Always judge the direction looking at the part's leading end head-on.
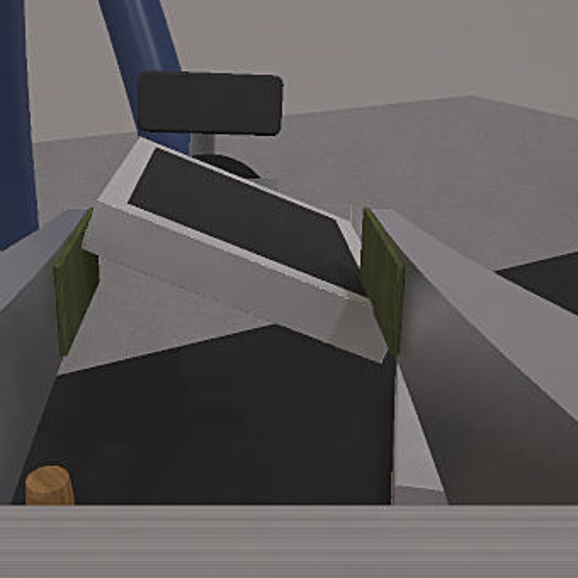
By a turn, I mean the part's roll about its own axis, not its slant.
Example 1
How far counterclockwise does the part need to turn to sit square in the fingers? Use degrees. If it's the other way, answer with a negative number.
-22
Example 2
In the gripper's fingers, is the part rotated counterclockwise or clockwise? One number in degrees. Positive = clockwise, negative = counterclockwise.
-22
